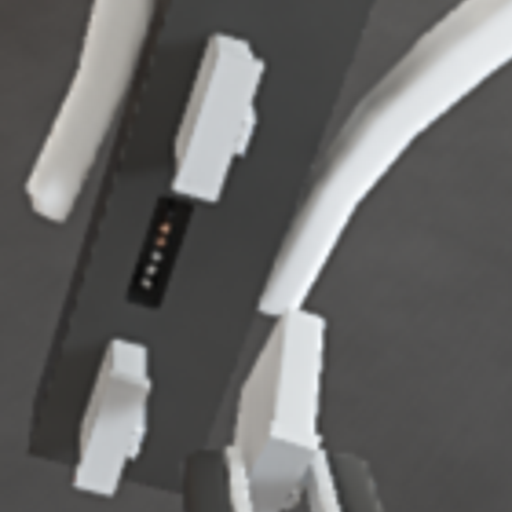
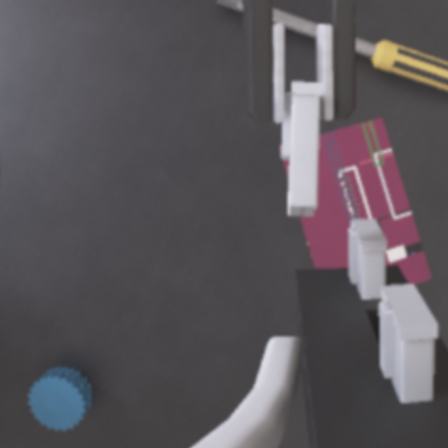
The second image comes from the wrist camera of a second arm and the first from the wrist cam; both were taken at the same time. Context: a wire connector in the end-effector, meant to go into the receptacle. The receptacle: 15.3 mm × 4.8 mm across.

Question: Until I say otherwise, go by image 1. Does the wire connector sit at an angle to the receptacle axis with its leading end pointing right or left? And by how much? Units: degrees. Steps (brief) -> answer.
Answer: Leading end at (281, 355)
20 mm back along its center line: (266, 488)
If it were straight, that would be at (302, 443)
The difference has a component of 41.6 px left
At about 9.82 px/mm, that's 41.6 / 9.82 = 4.2 mm
Its tail end leans asin(4.2 / 20) = 12° that way, so its leading end points right
=> 12 degrees right

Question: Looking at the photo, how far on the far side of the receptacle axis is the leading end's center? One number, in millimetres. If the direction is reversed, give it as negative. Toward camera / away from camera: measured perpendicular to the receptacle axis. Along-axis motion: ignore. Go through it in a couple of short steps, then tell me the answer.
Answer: Image 1: leading end at (281, 355), receptacle at (159, 253)
Image 2: leading end at (301, 211), receptacle at (385, 324)
Let g be the gap along the axis, d the offset away from image 1's camera, and s the offset to the right in image 1
s ≈ 12.6 mm
In image 1 it looks 12.6 mm out along the axis: 0.38 g + 0.92 d - 0.09 s = 12.6
In image 2 it looks 18.9 mm out along the axis: 0.92 g + 0.32 d - 0.23 s = 18.9
Solving: g = 21.6 mm, d = 6.0 mm
=> +6.0

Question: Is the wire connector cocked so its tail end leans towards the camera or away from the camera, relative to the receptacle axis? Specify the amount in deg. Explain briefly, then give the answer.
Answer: If it were straight, the wire connector would be seen about 27° from end-on
It's seen about 44° from end-on
Its tail end leans 44 - 27 = 17° away from the camera, so its leading end points towards the camera
=> 17 degrees away

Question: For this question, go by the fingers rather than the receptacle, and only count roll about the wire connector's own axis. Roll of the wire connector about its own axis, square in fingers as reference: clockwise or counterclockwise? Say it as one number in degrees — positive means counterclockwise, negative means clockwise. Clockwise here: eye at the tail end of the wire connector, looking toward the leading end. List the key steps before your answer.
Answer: Across its leading end, its midline runs from (262, 349) to (299, 361)
Square in the fingers, that would run from (261, 352) to (301, 358)
So it's rolled about 14° clockwise
=> -14
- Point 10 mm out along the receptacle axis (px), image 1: (161, 284)
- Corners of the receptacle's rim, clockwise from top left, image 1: (159, 193), (195, 204), (159, 310), (123, 301)
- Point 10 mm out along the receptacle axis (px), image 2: (384, 272)
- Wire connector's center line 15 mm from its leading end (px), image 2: (304, 125)
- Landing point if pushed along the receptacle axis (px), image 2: (305, 329)
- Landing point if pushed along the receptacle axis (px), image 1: (263, 280)
